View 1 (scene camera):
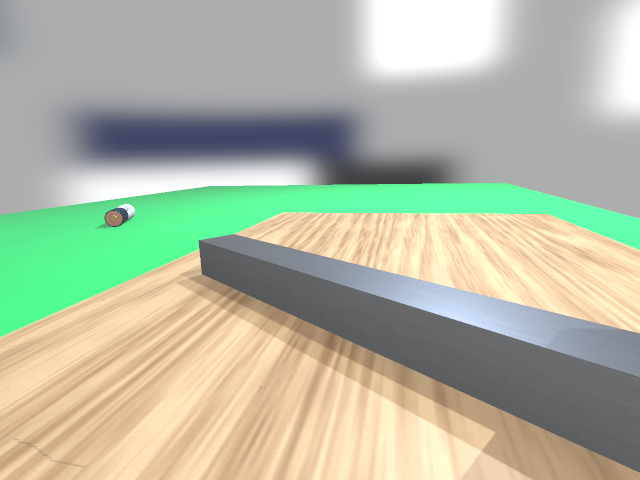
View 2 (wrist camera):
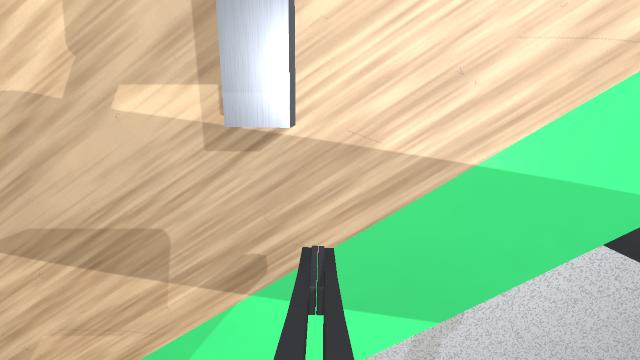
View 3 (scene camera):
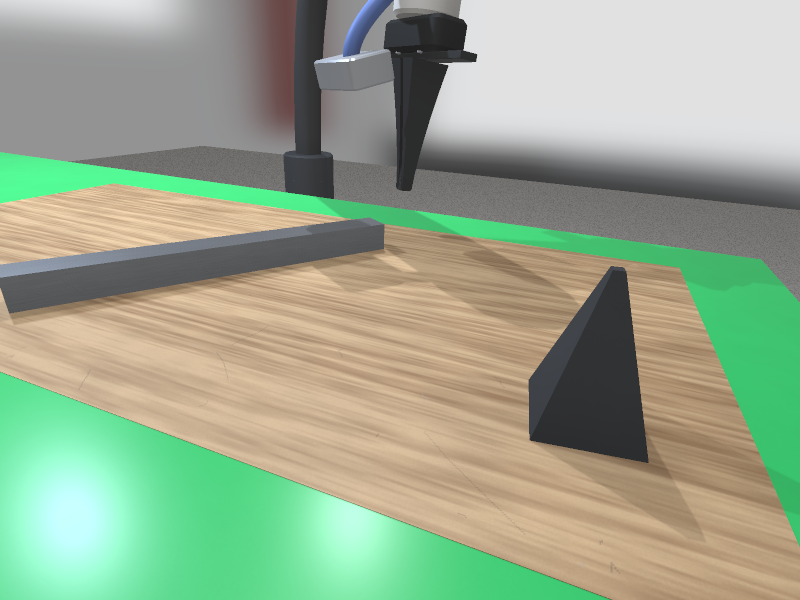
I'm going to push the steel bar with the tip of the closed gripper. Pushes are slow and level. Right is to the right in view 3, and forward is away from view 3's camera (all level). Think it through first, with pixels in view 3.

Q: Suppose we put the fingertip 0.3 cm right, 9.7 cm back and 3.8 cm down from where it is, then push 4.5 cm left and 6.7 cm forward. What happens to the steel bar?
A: Center of mass: (227, 255)
Path: (405, 259) to (358, 234)
Looking along the push, its line passes 13.0 cm right of the center of mass.
Pushing on the right turns it counterclockwise.
Answer: It slides, and turns counterclockwise by about 15° (seen from above).
